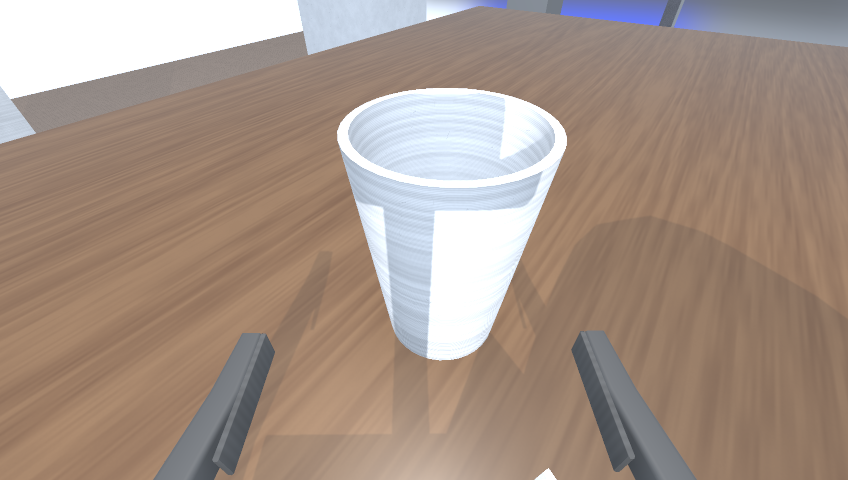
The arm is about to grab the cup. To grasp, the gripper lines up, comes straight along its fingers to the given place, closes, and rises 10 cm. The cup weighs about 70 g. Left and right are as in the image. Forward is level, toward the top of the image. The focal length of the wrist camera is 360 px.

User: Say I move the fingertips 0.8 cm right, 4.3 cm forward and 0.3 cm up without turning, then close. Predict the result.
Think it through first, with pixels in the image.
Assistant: Open fingertips: (319, 248) and (562, 247)
Their height above the table: 5.3 cm
Way in: clear.
The fingers overlap it by 2.7 cm from their tips.
Width at the pads: 6.2 cm
Once gripped, the pads press on it about 10° from head-on.
Weight: about 70 g
Center of mass: (444, 244)
The pads can hold that.
Answer: It's held firmly, and lifts cleanly.
